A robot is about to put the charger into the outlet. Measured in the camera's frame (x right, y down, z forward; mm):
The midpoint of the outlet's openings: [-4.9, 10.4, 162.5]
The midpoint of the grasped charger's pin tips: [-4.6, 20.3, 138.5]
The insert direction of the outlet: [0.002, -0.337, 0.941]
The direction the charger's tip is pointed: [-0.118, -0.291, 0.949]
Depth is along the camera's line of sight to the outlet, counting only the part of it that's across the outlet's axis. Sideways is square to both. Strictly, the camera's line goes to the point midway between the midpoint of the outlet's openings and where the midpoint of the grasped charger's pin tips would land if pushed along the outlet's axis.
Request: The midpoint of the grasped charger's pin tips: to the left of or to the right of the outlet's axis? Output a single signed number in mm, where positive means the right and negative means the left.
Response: 1

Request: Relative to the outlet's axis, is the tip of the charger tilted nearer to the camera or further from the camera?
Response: Further

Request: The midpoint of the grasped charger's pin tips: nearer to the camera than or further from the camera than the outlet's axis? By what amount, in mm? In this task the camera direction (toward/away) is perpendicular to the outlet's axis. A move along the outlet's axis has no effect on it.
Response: 1 mm further

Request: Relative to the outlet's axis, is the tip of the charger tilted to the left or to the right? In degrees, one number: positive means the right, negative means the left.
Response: -7
